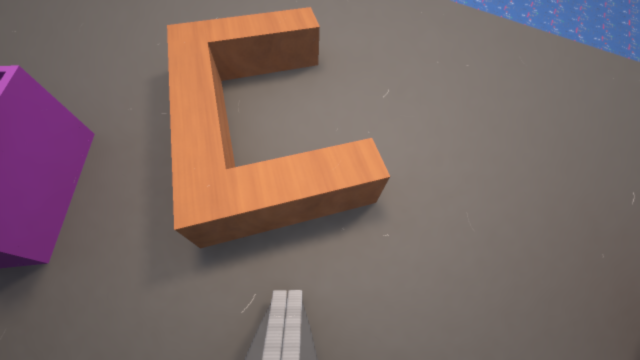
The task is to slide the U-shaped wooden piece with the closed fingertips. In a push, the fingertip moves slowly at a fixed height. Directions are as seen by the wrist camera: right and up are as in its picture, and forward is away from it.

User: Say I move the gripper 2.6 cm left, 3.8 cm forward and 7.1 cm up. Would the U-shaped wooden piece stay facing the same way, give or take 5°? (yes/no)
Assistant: yes
